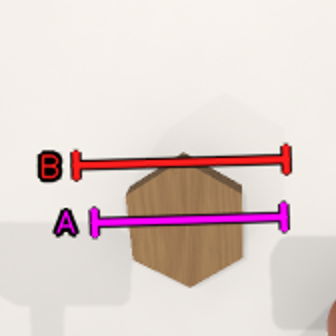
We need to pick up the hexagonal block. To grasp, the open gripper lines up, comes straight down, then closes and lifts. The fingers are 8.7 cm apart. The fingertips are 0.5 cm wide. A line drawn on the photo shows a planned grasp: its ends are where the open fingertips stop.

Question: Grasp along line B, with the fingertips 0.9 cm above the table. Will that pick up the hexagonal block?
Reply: No
